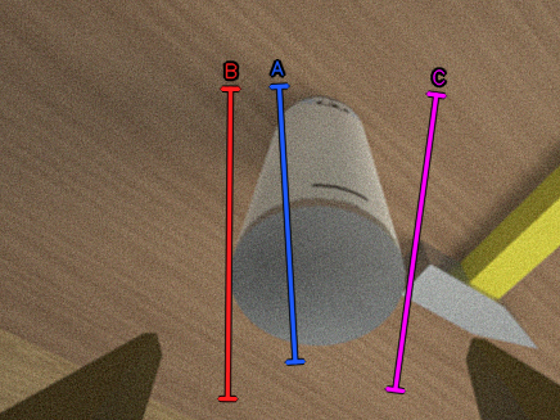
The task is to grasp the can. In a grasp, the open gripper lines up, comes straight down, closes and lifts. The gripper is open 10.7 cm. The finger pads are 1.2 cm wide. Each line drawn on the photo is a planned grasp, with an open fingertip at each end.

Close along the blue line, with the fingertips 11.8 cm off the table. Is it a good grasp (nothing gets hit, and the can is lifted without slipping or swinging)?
Yes
